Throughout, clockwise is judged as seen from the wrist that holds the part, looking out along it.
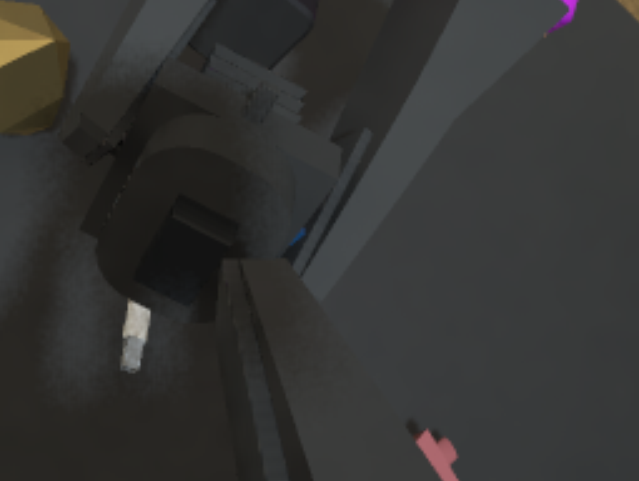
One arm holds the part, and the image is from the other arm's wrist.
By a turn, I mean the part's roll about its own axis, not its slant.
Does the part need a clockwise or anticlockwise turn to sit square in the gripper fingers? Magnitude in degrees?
Anticlockwise, 13°
